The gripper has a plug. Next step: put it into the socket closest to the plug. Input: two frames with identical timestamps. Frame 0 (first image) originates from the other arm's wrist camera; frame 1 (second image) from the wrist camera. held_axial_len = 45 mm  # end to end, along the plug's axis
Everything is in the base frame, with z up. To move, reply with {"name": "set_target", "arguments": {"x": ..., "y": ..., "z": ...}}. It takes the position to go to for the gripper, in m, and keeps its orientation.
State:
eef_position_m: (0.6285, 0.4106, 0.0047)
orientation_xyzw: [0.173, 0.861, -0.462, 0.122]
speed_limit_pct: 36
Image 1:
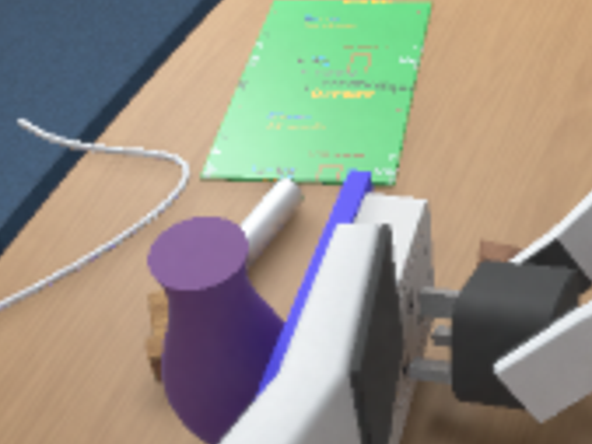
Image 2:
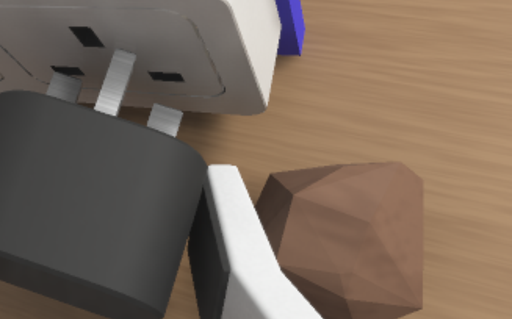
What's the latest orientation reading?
[0.173, 0.861, -0.462, 0.122]

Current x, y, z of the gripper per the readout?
(0.6285, 0.4106, 0.0047)
